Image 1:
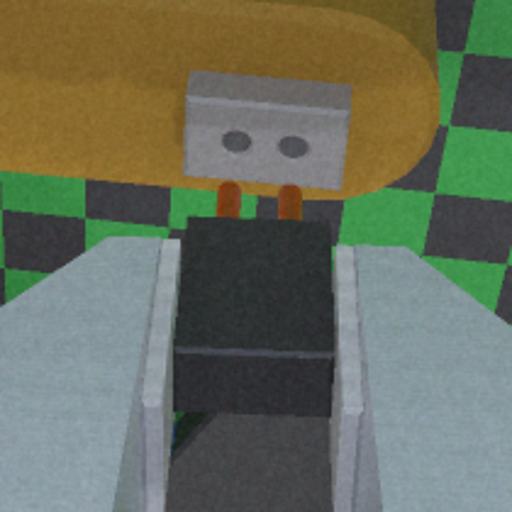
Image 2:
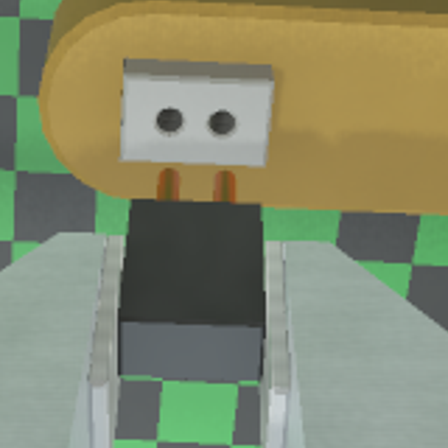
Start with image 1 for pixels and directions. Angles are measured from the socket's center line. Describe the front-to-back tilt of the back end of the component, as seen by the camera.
Leaning toward the camera
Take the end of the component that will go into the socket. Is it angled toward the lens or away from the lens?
Away from the lens
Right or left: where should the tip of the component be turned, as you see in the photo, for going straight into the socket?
right
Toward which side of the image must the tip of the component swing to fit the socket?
Right
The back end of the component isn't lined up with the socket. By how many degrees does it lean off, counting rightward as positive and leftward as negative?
+2°
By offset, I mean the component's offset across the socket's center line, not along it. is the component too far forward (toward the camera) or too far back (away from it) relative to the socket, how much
too far forward, 1.7 mm
